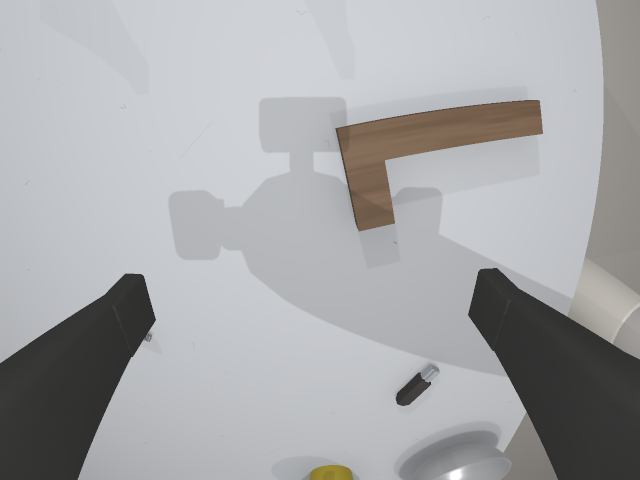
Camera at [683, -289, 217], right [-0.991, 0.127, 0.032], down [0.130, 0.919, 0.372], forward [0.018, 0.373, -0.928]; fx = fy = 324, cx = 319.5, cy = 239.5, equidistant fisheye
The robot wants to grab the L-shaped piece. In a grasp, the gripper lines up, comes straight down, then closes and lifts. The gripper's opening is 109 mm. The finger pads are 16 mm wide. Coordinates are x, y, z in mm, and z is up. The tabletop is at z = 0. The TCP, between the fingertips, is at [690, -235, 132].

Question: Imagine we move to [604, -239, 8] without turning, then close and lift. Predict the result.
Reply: A finger hits the L-shaped piece on the way in.

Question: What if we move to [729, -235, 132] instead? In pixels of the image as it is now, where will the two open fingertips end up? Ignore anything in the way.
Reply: [73, 303] and [361, 312]

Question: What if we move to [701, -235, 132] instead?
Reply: [125, 300] and [442, 298]

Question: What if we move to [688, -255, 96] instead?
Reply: [176, 208] and [442, 204]

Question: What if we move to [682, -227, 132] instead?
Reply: [178, 314] and [490, 306]

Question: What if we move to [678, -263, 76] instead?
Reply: [208, 177] and [444, 175]

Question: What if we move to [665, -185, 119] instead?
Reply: [258, 375] and [495, 358]

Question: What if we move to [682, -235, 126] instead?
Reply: [174, 287] and [485, 281]
